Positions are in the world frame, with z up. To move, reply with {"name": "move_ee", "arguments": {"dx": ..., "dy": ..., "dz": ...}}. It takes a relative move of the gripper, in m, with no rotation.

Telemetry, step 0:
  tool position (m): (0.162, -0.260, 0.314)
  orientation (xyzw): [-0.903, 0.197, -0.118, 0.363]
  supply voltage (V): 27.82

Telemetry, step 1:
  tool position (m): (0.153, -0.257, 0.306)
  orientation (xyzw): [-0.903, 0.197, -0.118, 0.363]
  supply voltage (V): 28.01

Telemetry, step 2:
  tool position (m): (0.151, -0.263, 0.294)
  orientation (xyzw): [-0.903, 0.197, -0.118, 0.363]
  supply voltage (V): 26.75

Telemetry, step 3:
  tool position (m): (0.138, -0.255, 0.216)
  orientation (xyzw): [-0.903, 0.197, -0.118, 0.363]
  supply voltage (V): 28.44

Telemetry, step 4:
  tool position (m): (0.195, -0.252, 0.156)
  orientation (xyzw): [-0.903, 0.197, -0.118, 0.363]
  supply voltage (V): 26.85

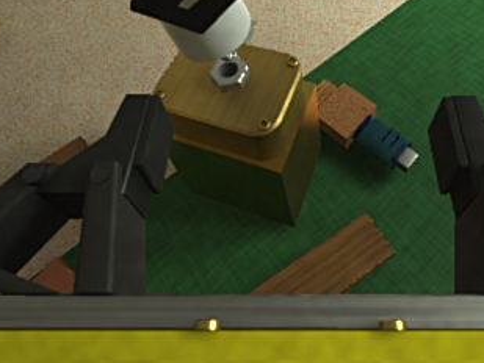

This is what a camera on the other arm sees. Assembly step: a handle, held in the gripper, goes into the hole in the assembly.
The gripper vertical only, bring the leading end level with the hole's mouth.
{"name": "move_ee", "arguments": {"dx": 0.000, "dy": 0.000, "dz": -0.010}}
